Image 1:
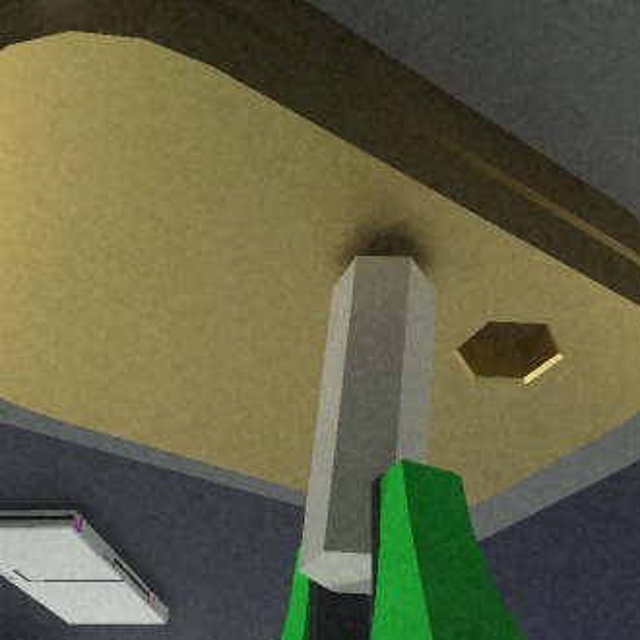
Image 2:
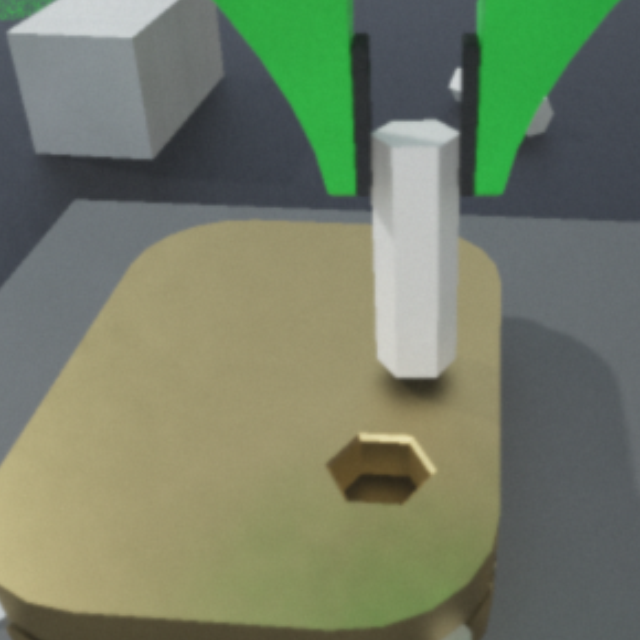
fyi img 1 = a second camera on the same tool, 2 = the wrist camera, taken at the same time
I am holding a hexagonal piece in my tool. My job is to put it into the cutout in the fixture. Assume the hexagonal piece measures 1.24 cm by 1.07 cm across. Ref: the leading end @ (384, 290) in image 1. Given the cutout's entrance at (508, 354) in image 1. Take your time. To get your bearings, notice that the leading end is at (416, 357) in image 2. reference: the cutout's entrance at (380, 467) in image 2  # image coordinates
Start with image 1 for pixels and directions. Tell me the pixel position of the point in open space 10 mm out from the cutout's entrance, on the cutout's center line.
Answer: (511, 417)
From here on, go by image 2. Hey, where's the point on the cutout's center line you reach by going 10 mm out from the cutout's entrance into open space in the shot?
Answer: (379, 412)
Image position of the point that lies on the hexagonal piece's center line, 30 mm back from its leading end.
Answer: (415, 179)
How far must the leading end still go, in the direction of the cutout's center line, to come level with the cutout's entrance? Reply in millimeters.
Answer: 2.2 mm
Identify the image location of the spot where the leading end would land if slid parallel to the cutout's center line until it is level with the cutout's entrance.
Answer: (416, 369)
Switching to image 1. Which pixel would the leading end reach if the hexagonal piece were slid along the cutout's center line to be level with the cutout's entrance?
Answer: (384, 275)
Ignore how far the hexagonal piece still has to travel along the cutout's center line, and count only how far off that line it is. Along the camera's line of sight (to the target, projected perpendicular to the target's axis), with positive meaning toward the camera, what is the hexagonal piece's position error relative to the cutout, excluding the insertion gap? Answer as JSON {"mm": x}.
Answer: {"mm": 16.8}
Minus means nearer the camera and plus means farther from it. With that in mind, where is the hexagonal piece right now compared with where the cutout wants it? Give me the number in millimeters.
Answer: -16.8 mm
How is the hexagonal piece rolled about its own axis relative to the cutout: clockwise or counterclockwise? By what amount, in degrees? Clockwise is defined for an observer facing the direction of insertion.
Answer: counterclockwise, 5°
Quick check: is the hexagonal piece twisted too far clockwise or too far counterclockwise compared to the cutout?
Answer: counterclockwise
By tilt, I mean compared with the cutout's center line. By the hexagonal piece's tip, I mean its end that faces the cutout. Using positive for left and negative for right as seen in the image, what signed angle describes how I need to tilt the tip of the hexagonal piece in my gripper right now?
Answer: 3°
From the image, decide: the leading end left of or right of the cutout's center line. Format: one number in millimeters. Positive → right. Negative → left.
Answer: -15.5
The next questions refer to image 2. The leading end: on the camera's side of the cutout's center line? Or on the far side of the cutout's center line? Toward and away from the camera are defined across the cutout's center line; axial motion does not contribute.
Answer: far side
